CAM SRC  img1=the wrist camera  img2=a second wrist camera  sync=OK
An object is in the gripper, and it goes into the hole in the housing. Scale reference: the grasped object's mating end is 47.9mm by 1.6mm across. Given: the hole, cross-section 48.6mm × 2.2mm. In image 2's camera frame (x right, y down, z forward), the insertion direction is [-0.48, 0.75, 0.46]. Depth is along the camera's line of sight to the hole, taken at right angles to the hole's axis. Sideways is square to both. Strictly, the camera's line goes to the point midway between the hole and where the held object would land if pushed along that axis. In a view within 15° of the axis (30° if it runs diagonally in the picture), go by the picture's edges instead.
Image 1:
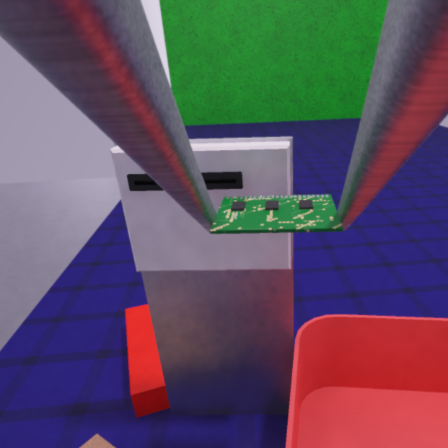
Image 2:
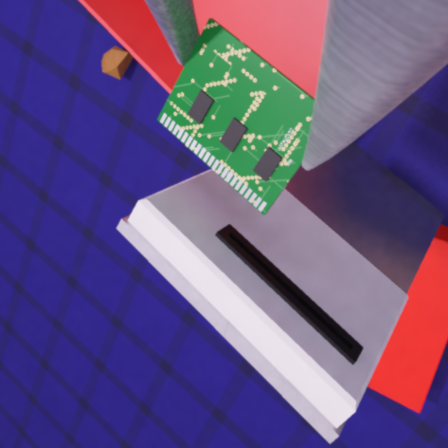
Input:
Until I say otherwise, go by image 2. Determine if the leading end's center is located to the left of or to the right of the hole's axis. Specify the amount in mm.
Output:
41.7 mm left
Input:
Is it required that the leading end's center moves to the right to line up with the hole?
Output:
Yes
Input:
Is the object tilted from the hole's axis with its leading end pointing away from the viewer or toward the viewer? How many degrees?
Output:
0 degrees
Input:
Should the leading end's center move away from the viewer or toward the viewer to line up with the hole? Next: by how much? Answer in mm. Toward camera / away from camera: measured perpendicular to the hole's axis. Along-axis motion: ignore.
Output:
13.8 mm toward
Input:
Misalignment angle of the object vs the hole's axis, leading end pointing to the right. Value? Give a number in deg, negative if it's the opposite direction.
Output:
0
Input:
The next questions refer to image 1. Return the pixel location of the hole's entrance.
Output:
[184, 181]
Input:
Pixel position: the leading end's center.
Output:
[277, 197]
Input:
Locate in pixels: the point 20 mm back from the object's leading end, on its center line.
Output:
[276, 212]
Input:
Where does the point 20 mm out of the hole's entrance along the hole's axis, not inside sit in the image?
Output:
[174, 194]
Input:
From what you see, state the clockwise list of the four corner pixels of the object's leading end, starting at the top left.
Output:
[225, 196], [329, 194], [329, 197], [225, 199]
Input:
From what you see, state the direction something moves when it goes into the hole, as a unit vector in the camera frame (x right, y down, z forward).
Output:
[0.02, -0.46, 0.89]
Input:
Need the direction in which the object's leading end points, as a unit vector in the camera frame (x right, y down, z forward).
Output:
[0.02, -0.46, 0.89]
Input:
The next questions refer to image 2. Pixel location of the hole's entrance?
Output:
[288, 288]
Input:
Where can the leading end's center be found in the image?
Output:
[209, 165]
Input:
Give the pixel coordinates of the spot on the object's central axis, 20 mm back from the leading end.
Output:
[239, 116]
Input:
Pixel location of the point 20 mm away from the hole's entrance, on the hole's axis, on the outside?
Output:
[325, 243]
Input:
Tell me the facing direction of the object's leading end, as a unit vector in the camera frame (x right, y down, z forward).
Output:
[-0.48, 0.75, 0.46]
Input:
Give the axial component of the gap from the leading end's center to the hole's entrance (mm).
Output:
10.6
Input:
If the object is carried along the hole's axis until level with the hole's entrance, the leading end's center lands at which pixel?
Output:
[195, 189]
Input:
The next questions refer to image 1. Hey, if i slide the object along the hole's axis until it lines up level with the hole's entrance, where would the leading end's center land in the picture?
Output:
[277, 190]
